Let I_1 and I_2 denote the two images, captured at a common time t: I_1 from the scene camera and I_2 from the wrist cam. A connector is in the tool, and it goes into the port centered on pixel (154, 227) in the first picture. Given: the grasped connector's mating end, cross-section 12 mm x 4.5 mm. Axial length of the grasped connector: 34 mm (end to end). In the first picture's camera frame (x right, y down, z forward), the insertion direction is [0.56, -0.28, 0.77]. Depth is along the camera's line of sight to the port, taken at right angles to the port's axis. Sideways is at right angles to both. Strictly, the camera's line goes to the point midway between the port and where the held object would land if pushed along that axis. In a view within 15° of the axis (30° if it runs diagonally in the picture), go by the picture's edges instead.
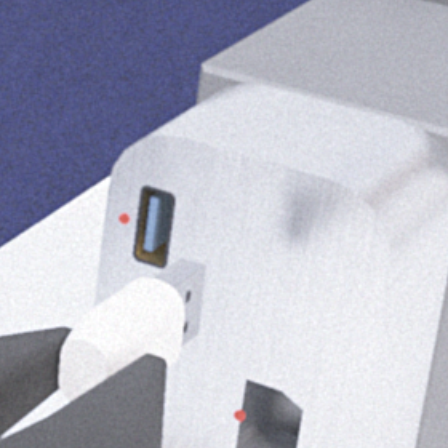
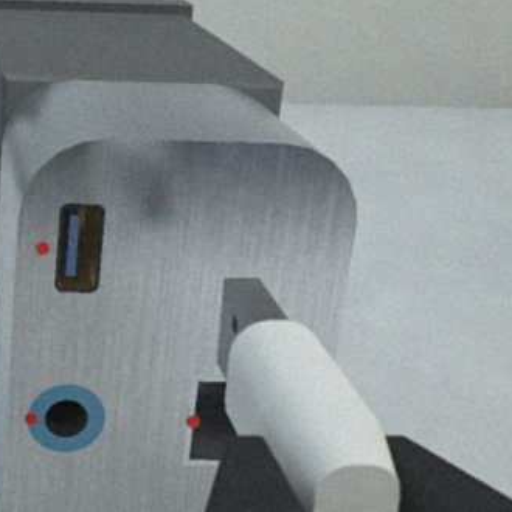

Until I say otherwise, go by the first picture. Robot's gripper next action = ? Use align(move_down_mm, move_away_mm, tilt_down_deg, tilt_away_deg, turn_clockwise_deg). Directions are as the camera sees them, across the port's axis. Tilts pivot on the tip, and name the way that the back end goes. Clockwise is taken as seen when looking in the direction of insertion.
align(-12.3, 11.1, 1, -1, 2)

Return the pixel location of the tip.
(190, 295)

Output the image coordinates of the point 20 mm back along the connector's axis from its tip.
(129, 339)

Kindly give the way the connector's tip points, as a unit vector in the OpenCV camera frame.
[0.58, -0.28, 0.76]

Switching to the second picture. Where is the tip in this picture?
(237, 320)

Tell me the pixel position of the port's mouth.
(79, 248)

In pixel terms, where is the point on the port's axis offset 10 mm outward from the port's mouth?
(91, 280)

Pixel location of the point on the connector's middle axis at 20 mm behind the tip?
(296, 418)

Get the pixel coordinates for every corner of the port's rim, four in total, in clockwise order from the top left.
(64, 207), (101, 208), (94, 288), (58, 288)

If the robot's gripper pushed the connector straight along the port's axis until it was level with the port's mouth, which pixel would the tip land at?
(191, 249)

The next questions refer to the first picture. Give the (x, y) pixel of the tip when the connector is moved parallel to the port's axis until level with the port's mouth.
(245, 253)
